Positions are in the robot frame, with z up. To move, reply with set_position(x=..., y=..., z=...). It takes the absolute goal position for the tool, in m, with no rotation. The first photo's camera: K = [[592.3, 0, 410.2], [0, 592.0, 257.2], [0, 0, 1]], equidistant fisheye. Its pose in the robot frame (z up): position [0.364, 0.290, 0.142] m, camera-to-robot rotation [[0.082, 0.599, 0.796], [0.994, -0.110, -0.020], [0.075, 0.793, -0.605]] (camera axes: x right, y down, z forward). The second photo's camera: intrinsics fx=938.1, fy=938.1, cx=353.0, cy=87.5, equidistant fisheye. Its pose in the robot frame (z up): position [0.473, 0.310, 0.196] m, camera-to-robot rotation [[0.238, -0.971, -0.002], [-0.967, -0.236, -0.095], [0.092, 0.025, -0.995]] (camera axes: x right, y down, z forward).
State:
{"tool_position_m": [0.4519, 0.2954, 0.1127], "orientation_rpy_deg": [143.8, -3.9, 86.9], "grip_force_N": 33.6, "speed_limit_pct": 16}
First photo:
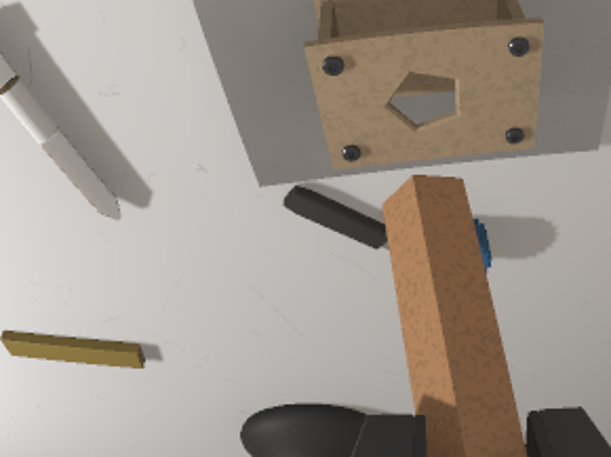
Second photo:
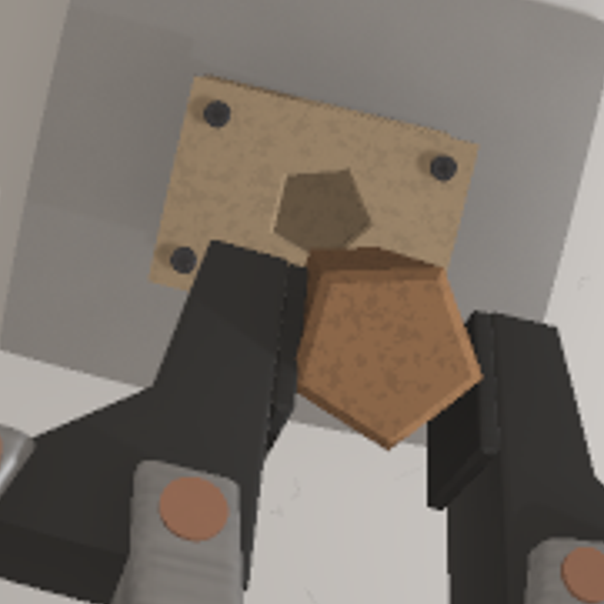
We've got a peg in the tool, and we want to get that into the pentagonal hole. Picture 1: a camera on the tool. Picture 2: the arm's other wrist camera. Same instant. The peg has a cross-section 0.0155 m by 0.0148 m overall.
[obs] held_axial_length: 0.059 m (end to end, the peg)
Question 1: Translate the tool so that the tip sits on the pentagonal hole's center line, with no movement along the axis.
set_position(x=0.4574, y=0.2984, z=0.1127)

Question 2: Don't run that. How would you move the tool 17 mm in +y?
set_position(x=0.4519, y=0.3124, z=0.1127)
